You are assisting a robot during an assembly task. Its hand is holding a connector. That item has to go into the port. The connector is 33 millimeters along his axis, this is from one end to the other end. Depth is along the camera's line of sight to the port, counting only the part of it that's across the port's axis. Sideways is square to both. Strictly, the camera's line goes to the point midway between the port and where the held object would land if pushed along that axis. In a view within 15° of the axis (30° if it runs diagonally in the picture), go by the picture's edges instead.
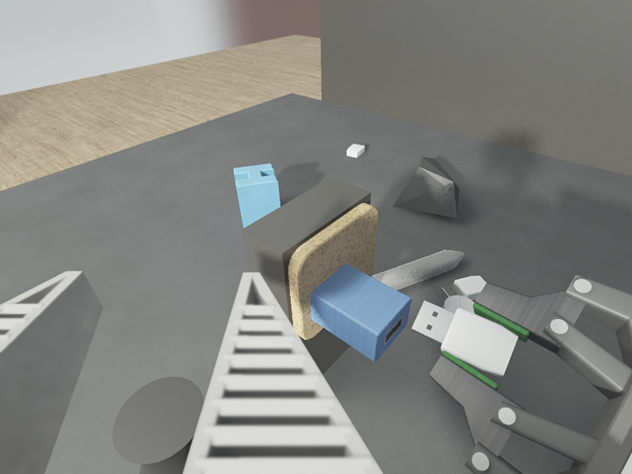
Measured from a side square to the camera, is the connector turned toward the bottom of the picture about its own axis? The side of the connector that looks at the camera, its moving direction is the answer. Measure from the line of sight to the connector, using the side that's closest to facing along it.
No
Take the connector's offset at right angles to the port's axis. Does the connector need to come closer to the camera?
No.
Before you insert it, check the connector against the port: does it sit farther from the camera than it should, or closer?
Closer
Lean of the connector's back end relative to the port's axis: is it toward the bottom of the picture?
No
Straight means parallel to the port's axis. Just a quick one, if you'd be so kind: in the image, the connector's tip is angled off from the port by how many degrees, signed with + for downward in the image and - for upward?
+5°
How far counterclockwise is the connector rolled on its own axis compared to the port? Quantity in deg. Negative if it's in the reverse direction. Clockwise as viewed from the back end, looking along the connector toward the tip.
+33
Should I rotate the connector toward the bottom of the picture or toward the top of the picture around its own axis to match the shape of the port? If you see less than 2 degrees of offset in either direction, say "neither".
Up
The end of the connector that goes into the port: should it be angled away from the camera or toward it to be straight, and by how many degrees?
Away from the camera, 4°
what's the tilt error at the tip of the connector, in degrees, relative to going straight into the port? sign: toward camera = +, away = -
+4°
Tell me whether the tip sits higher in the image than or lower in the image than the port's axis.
Higher
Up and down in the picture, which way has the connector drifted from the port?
Up
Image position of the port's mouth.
[393, 330]
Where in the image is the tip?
[418, 315]
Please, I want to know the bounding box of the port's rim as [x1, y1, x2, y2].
[385, 317, 402, 343]
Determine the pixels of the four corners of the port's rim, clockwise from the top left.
[402, 317], [400, 324], [385, 343], [386, 335]
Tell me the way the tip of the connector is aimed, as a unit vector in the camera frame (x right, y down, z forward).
[-0.82, -0.33, 0.46]
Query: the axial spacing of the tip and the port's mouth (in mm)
9 mm
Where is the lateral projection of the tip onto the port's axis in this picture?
[412, 341]
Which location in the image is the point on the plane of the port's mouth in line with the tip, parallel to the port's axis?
[397, 304]
